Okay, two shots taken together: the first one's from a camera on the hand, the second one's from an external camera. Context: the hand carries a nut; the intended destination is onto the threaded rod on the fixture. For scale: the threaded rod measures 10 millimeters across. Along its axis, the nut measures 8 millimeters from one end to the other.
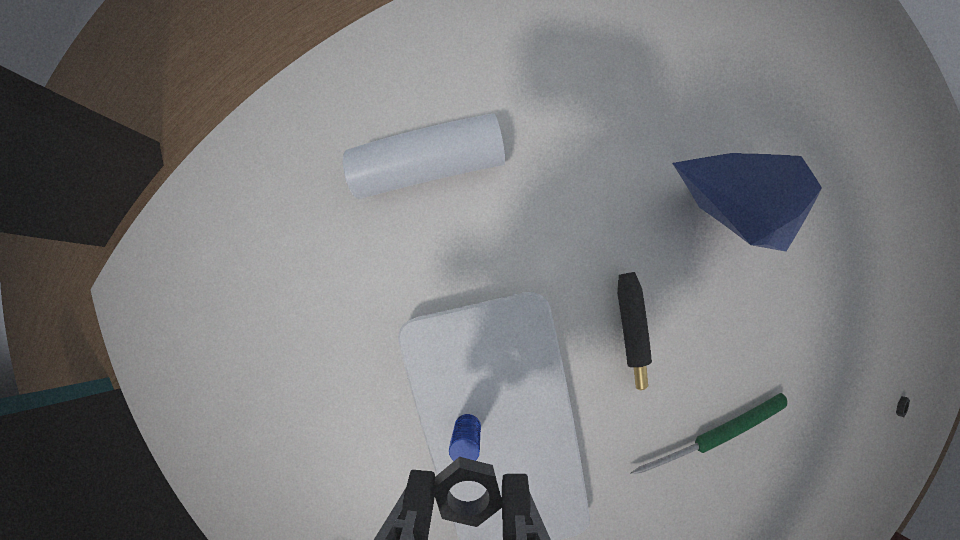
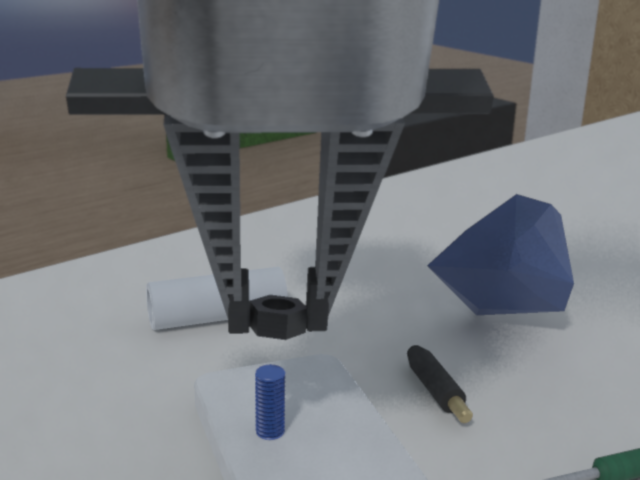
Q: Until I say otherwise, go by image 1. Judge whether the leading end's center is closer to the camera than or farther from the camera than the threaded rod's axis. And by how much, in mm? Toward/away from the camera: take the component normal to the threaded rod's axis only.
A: 1.9 mm farther
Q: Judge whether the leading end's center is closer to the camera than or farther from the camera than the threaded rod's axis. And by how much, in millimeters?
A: 1.9 mm farther
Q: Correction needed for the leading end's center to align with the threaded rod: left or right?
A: Left
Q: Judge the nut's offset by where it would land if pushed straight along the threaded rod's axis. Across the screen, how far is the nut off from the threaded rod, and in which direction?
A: 2.2 mm to the right
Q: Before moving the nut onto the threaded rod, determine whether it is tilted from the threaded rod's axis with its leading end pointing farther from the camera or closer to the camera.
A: Farther
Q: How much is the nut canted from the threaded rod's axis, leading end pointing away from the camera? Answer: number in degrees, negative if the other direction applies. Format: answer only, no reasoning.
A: 7
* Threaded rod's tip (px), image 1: (463,452)
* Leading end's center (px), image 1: (467,485)
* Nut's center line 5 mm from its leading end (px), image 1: (468,492)
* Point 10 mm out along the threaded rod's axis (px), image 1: (461,467)
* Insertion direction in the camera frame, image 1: [0.02, 0.05, 1.00]
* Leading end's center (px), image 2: (276,329)
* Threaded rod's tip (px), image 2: (270,371)
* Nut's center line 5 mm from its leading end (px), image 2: (277,314)
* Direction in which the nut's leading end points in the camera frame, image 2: [-0.07, 0.96, 0.26]
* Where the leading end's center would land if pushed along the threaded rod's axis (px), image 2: (276,374)
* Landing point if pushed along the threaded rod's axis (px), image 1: (470,458)
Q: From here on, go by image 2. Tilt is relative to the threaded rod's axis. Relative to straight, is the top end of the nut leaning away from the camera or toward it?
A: It leans 7 degrees away from the camera.
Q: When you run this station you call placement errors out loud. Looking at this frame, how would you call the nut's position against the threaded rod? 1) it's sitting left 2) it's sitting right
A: 2
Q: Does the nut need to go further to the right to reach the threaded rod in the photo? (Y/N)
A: N
